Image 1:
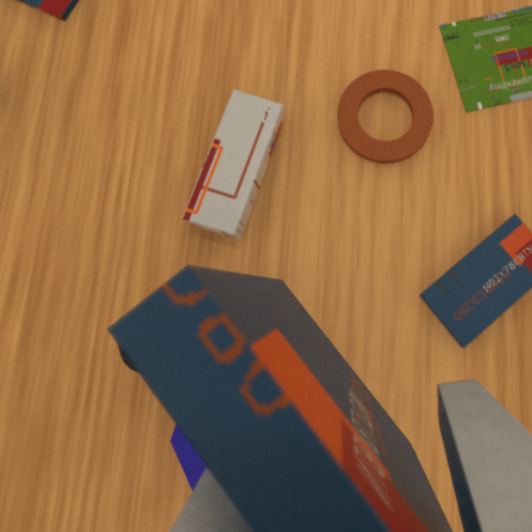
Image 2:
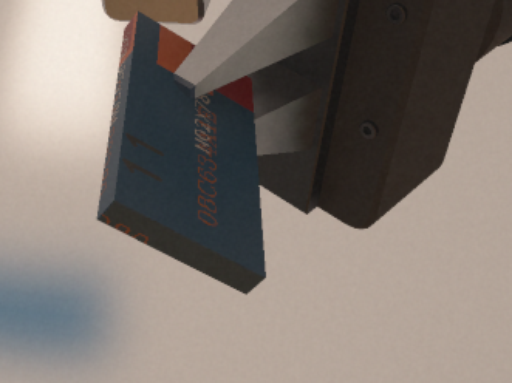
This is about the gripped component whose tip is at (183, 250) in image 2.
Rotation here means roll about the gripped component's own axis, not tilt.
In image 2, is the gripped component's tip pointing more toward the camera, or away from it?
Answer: toward
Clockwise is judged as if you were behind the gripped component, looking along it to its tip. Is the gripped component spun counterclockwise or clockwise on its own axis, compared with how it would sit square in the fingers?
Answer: counterclockwise
